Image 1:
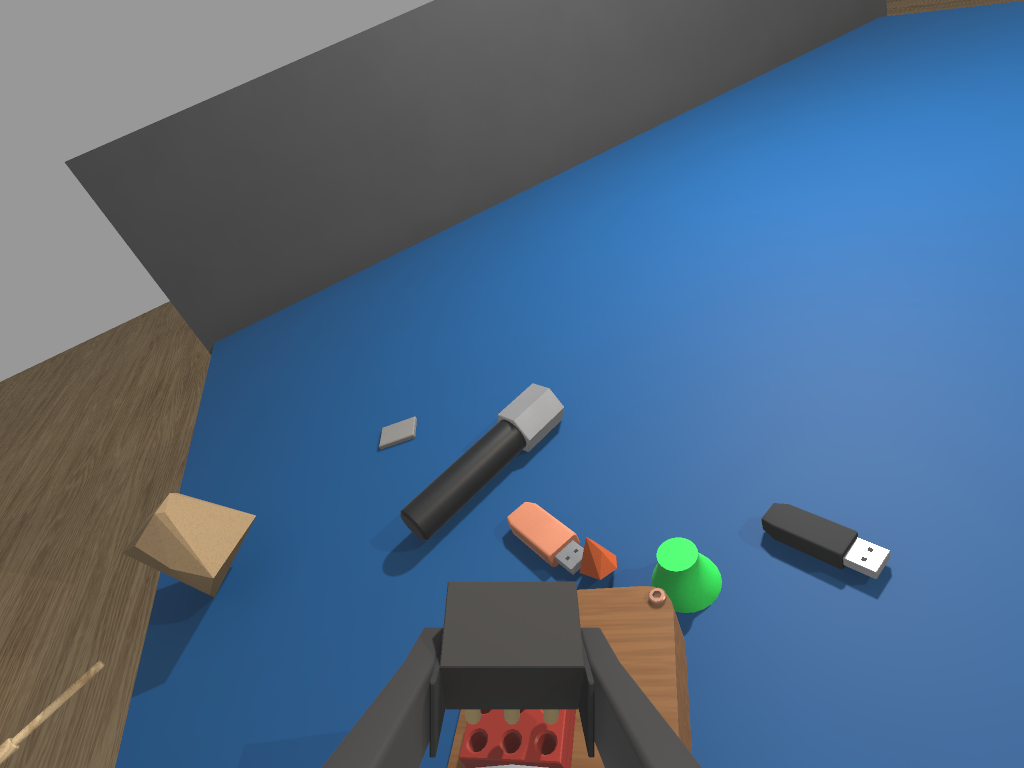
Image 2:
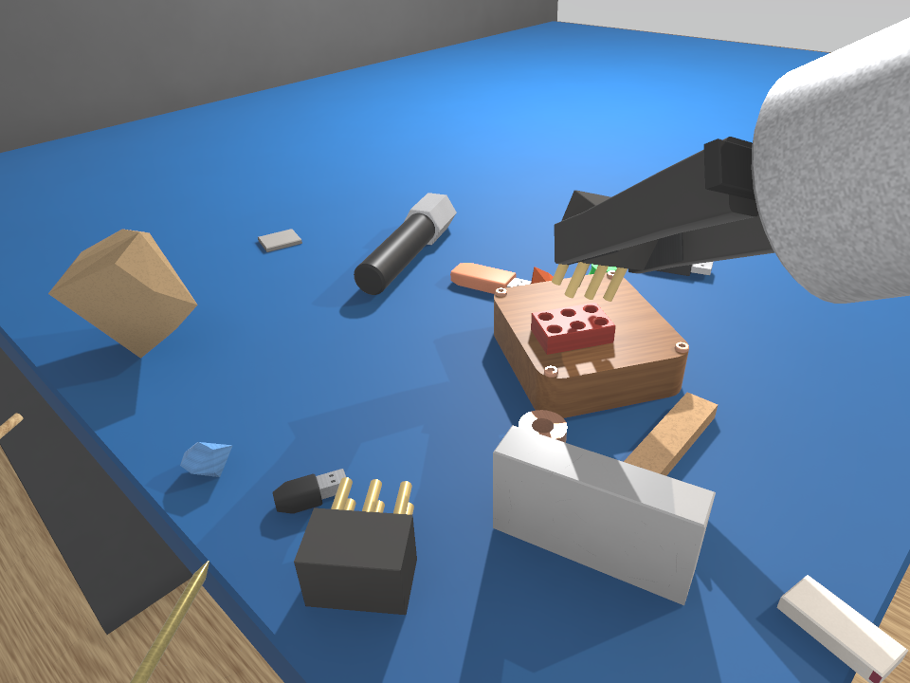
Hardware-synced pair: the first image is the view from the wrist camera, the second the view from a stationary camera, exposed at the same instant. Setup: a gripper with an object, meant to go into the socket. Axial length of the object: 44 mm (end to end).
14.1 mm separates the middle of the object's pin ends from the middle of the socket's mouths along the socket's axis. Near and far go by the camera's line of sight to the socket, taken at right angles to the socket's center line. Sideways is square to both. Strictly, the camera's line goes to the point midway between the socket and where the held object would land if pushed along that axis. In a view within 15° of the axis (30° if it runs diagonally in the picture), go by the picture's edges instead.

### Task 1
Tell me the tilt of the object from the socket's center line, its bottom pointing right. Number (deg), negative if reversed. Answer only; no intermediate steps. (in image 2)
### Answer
-18

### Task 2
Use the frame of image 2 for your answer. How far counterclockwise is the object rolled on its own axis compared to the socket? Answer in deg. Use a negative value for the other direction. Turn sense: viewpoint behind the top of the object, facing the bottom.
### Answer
10

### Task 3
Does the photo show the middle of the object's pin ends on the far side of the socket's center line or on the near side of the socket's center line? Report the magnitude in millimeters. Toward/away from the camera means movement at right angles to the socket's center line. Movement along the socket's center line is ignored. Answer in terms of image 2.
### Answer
Far side, 3 mm

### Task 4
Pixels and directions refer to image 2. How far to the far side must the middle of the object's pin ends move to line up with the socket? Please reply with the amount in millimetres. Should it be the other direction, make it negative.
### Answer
-3

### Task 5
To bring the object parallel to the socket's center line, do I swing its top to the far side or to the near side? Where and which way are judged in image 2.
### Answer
Near side

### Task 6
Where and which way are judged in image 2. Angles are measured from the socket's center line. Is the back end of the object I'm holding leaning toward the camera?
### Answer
No.
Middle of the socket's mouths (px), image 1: (513, 722)
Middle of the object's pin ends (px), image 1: (512, 696)
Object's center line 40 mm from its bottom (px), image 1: (512, 629)
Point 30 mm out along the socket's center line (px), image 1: (480, 675)
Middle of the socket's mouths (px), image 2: (572, 318)
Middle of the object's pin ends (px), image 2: (581, 291)
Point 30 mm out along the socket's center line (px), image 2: (577, 264)
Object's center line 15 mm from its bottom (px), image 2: (594, 263)
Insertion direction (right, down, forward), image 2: [0.03, 0.83, 0.56]
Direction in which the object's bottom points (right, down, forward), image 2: [-0.31, 0.83, 0.47]
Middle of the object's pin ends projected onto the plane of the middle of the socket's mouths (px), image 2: (579, 315)
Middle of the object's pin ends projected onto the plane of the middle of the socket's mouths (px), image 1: (526, 717)
